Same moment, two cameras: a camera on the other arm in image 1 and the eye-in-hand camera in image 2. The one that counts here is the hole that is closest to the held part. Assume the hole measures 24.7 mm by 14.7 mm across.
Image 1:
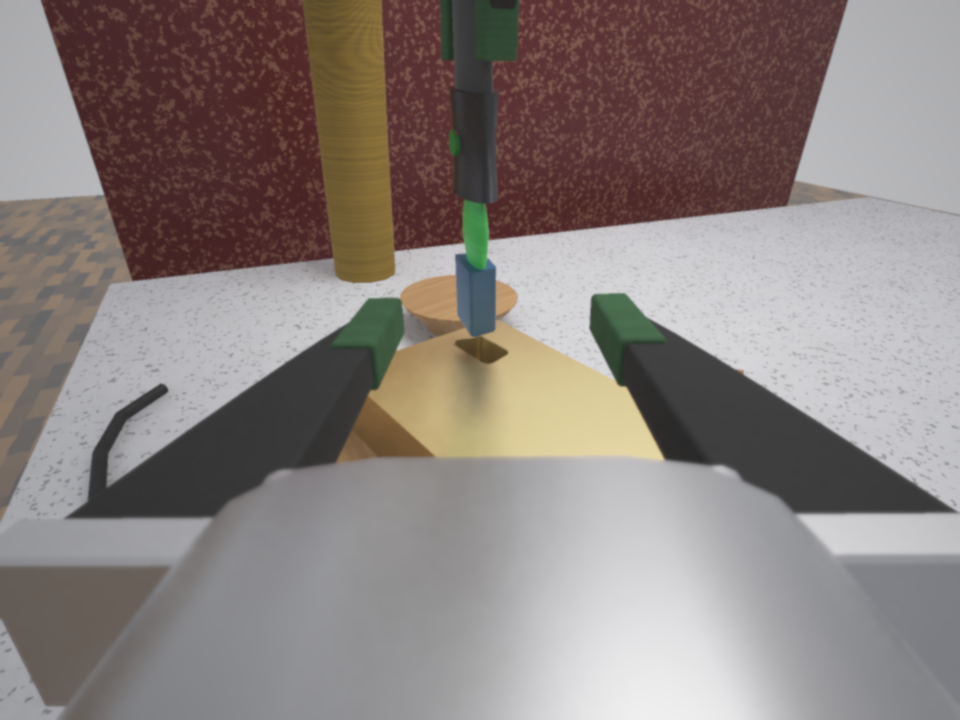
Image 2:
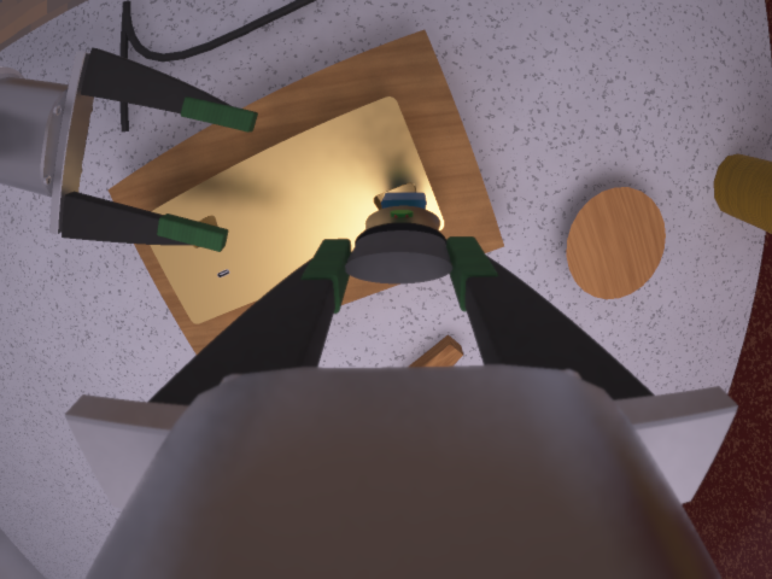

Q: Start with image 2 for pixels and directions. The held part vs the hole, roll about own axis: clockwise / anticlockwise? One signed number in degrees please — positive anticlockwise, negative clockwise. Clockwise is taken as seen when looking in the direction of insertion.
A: -20
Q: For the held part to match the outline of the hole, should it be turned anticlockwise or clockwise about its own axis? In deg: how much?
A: 20 degrees anticlockwise
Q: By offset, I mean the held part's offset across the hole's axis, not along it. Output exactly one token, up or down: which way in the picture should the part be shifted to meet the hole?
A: down
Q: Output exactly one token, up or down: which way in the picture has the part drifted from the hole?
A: up
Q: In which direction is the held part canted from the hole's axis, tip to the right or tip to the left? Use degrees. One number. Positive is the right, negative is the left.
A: 2
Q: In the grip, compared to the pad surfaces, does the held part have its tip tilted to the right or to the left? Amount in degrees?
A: 2 degrees right
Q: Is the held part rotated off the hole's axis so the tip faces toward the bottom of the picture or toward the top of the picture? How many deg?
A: 2 degrees down
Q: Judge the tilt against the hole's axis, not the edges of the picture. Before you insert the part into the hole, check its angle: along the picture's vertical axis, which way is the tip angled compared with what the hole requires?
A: Down
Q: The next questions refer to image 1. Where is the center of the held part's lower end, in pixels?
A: (476,324)
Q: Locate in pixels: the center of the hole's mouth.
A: (482,348)
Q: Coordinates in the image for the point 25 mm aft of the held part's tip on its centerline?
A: (475,269)
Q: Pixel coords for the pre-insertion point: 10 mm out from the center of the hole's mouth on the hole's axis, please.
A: (482,327)
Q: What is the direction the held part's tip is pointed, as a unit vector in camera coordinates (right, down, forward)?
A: [0.01, 0.85, 0.53]
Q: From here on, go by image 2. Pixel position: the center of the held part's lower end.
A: (405,202)
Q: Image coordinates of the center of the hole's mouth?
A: (397,201)
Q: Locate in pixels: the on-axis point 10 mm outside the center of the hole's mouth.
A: (397,205)
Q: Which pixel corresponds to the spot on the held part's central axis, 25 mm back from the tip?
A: (404,210)
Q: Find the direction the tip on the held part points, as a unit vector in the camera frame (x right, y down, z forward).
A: [0.06, -0.35, 0.94]
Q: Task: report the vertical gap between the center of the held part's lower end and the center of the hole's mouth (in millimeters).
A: 9.8
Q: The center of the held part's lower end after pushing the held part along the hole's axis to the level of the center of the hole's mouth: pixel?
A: (404,199)
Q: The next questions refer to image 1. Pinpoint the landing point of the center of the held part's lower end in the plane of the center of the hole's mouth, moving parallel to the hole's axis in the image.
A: (476,344)
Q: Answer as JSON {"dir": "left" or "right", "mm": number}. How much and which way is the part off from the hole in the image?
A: {"dir": "left", "mm": 2.4}
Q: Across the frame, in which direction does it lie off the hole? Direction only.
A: left
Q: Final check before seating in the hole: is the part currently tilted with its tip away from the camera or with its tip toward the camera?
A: It is tilted with its tip 3° away from the camera.
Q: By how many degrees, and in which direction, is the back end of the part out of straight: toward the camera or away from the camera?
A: 3°, toward the camera
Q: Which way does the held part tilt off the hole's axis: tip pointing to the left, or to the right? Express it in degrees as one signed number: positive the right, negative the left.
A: 1
